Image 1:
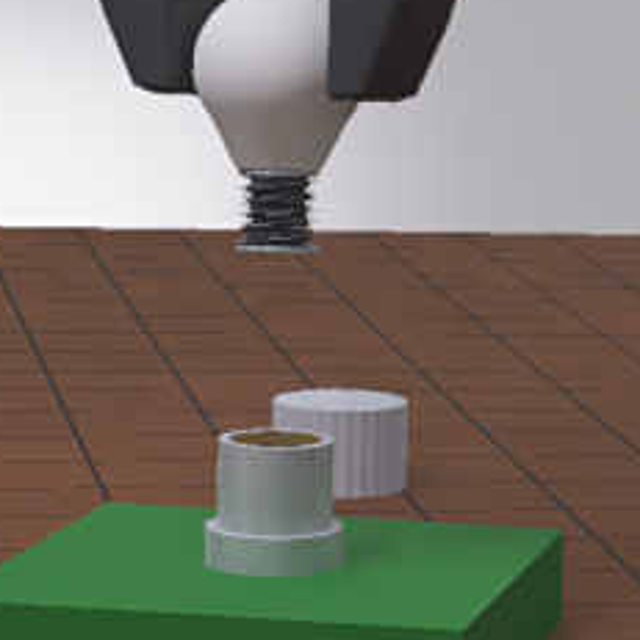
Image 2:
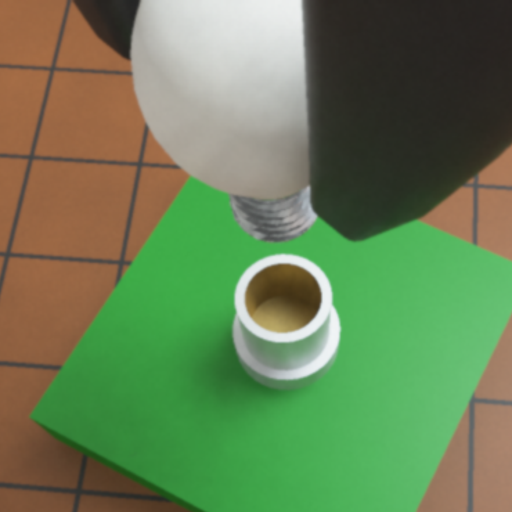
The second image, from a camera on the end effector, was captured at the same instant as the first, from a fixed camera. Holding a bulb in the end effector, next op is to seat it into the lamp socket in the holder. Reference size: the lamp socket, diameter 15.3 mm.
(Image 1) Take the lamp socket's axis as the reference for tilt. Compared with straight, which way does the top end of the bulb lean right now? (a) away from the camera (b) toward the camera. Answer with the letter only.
a
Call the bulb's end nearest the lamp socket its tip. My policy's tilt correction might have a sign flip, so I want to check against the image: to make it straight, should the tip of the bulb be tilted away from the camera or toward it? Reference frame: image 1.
The tip should be tilted away from the camera.
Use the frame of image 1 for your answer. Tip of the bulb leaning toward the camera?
Yes
